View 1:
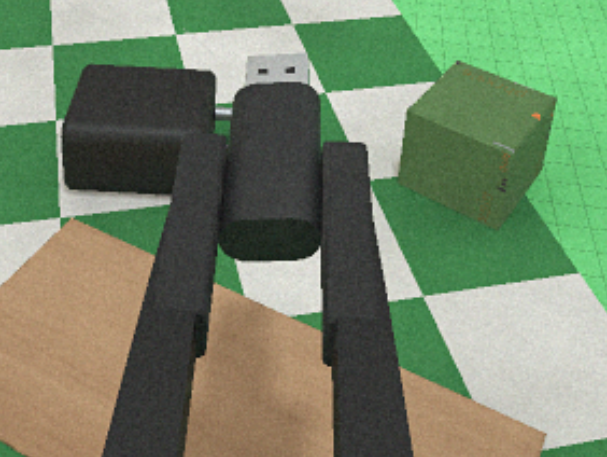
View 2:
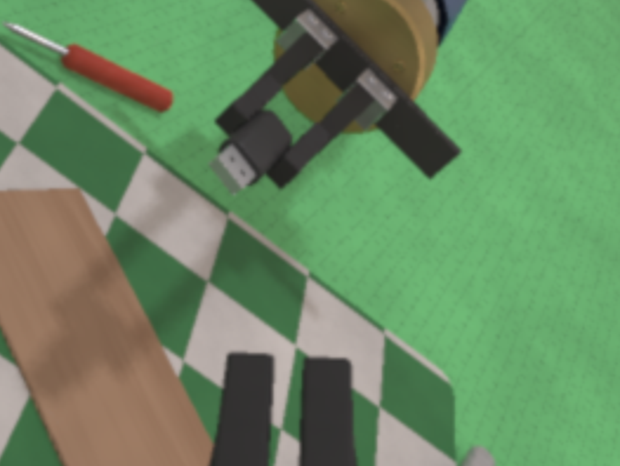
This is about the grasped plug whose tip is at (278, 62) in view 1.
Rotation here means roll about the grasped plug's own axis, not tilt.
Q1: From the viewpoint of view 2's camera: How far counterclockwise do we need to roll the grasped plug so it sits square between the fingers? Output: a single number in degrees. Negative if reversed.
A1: 8

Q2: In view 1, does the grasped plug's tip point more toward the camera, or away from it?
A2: Away
